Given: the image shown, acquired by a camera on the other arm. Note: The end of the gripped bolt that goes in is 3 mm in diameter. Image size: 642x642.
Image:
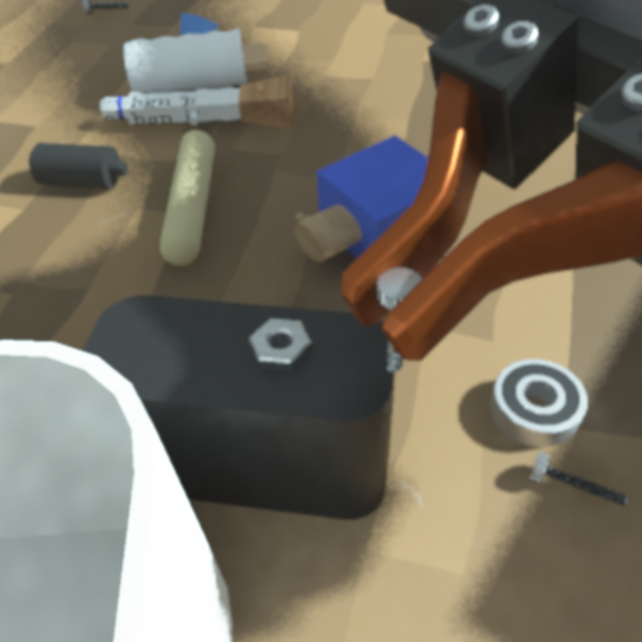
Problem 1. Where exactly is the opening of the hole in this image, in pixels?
[280, 338]

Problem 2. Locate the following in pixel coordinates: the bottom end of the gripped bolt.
[394, 366]

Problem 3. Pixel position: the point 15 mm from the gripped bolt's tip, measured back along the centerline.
[398, 309]

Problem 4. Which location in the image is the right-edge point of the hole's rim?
[291, 338]

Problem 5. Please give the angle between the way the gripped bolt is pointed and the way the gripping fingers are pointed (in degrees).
69

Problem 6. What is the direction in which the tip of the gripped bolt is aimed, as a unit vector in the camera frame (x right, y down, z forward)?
[0.04, 0.61, 0.79]

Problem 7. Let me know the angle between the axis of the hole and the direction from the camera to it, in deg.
41

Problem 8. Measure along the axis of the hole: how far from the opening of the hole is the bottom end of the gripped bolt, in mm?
2 mm

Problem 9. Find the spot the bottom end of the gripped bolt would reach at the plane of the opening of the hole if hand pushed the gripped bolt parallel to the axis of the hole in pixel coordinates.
[394, 373]

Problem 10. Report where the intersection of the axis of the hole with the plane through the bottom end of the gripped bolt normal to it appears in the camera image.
[278, 331]

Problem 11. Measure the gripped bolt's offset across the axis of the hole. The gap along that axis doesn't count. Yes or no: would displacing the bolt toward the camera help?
No

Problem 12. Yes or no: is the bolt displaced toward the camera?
Yes

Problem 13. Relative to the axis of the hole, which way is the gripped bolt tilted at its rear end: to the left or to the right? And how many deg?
0°

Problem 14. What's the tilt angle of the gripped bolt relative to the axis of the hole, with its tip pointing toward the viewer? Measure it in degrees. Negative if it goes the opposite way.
0

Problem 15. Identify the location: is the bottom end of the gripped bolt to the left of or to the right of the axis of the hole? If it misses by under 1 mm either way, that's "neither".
right

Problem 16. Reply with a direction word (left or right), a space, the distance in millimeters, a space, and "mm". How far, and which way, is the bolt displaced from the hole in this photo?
right 21 mm

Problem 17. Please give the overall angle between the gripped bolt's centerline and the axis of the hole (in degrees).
0
